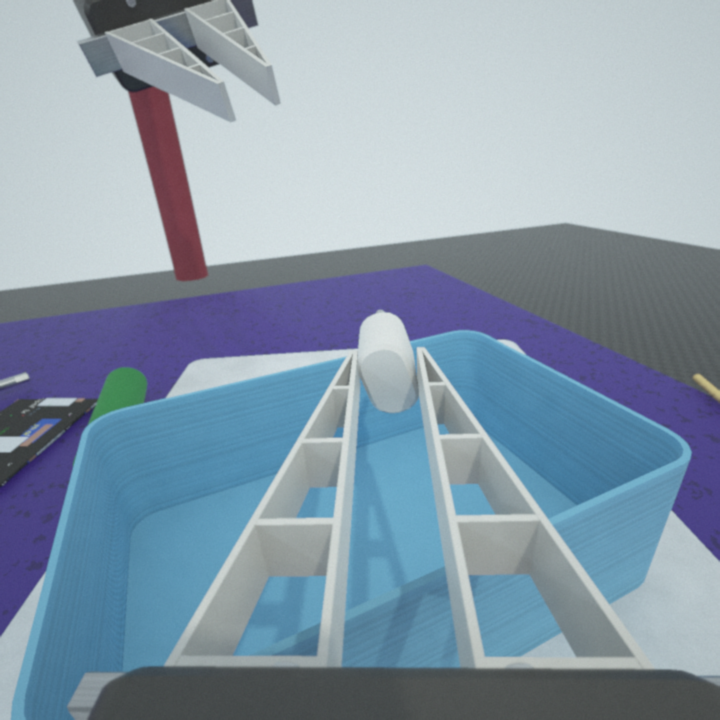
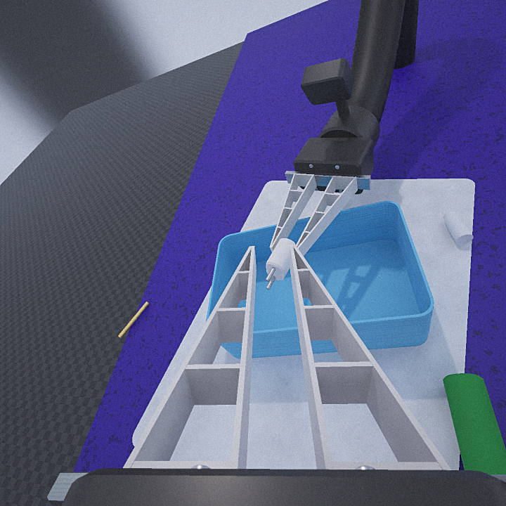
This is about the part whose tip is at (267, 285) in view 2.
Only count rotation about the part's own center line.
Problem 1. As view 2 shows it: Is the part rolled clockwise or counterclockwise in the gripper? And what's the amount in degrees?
17° clockwise
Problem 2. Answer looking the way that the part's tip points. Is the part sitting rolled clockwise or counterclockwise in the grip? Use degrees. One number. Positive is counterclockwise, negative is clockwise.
17
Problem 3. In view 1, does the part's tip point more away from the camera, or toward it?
away
